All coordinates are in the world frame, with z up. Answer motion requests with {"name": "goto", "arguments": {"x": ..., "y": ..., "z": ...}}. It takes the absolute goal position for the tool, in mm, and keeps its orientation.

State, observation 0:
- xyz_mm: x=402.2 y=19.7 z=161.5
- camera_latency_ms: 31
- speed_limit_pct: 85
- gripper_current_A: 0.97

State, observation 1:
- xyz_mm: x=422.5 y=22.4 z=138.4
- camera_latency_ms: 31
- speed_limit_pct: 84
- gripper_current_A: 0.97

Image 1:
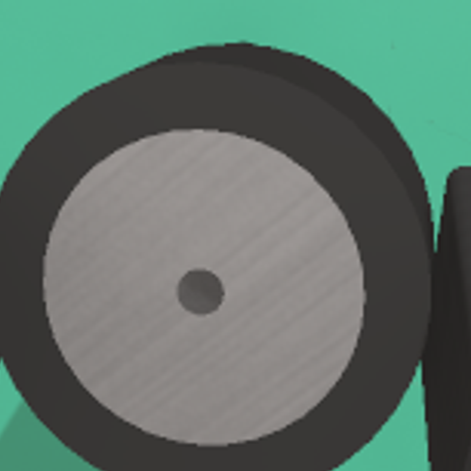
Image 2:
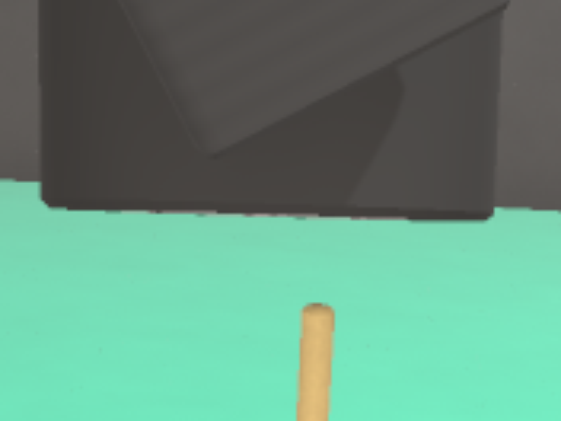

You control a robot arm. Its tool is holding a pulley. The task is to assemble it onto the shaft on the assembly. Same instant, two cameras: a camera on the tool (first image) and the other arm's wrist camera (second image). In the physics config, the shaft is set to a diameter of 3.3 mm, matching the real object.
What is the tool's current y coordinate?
22.4 mm
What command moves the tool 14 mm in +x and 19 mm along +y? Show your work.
Now at x=422.5 y=22.4 z=138.4
Move by x=14.0 y=19.0 z=0.0
x: 422.5 + 14.0 = 436.5
y: 22.4 + 19.0 = 41.4
z: 138.4 + 0.0 = 138.4
Final answer: {"name": "goto", "arguments": {"x": 436.5, "y": 41.4, "z": 138.4}}
